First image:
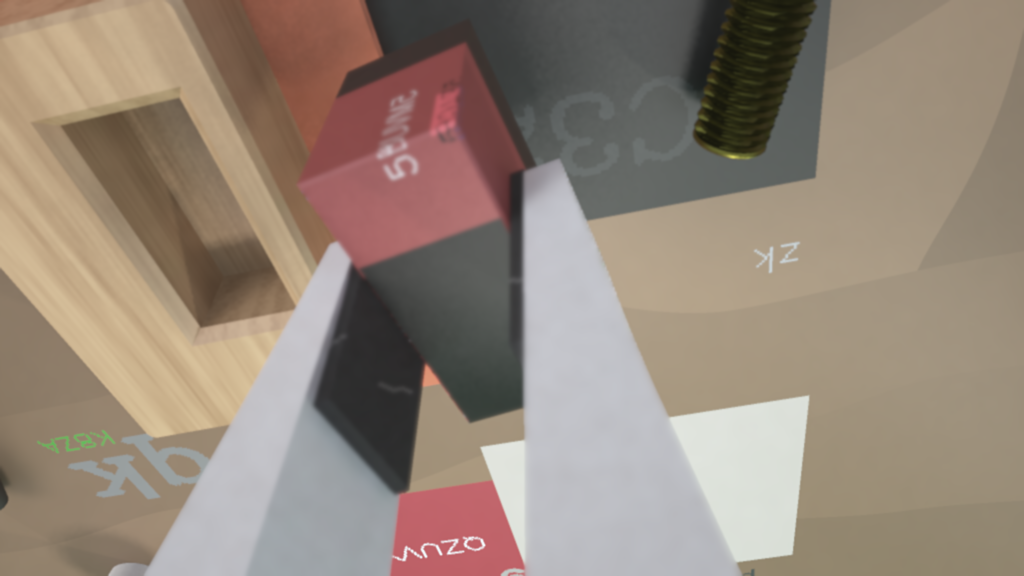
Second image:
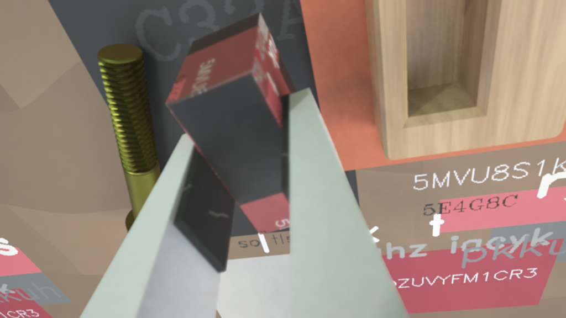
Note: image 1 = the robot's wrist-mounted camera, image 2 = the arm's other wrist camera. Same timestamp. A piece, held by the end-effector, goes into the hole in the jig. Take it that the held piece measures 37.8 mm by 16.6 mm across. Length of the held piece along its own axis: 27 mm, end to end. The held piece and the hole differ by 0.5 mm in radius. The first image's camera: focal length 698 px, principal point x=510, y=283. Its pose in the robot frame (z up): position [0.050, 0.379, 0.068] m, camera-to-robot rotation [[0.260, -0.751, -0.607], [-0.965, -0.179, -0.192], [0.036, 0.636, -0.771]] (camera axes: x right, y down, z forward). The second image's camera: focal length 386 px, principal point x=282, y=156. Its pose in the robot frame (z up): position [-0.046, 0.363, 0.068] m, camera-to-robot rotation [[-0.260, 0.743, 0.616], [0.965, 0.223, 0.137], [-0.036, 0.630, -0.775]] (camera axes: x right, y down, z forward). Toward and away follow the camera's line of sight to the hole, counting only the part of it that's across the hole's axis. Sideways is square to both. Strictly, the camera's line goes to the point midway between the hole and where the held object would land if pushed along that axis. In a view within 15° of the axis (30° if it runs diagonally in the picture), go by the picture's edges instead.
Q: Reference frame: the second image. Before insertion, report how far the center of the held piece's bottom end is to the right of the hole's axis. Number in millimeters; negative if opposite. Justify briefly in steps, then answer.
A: Leading end at x=262, y=95, hole at x=447, y=47
Gap along the axis ≈ 3.0 mm
Pushed straight in, it lands at x=263, y=89
Its miss has a component of 188.5 px left
Scale that way ≈ 4.22 px/mm
Offset = 188.5 / 4.22 = 44.7 mm
Final answer: -44.7

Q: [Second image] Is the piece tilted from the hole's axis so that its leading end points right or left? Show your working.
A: Leading end at x=262, y=95
20 mm back along its center line: x=258, y=144
If it were straight, that would be at x=255, y=144
The difference has a component of 3.0 px right
At about 4.63 px/mm, that's 3.0 / 4.63 = 0.6 mm
Its tail end leans asin(0.6 / 20) = 2° that way, so its leading end points left
Final answer: left

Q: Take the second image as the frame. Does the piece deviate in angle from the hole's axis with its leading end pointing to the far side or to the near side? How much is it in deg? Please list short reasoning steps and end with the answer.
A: Leading end at x=262, y=95
20 mm back along its center line: x=258, y=144
If it were straight, that would be at x=255, y=144
The difference has a component of 1.1 px to the far side
At about 4.02 px/mm, that's 1.1 / 4.02 = 0.3 mm
Its tail end leans asin(0.3 / 20) = 1° that way, so its leading end points to the near side
Final answer: near side, 1 degree

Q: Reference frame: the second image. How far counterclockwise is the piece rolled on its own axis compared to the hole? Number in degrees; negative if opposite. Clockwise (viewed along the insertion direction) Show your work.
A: Across its leading end, its midline runs from x=232, y=106 to x=293, y=83
Matched to the hole, that would run from x=230, y=101 to x=295, y=89
So it's rolled about 11° counterclockwise
Final answer: 11

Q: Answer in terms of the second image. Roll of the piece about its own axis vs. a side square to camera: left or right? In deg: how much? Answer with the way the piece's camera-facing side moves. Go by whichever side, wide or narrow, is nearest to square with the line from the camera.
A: left, 29 degrees
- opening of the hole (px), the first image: x=187, y=234
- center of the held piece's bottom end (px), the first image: x=473, y=170
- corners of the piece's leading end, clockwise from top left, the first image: x=347, y=70, x=469, y=17, x=577, y=252, x=476, y=286
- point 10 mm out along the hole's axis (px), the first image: x=164, y=276
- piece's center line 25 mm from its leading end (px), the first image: x=464, y=286
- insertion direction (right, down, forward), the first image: [-0.04, -0.64, 0.77]
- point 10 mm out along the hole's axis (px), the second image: x=461, y=66
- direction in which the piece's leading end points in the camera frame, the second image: [0.00, -0.63, 0.77]
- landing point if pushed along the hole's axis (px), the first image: x=473, y=159

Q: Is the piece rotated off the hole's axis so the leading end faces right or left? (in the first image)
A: right

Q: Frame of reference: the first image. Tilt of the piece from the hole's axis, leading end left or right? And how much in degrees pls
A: right, 2 degrees
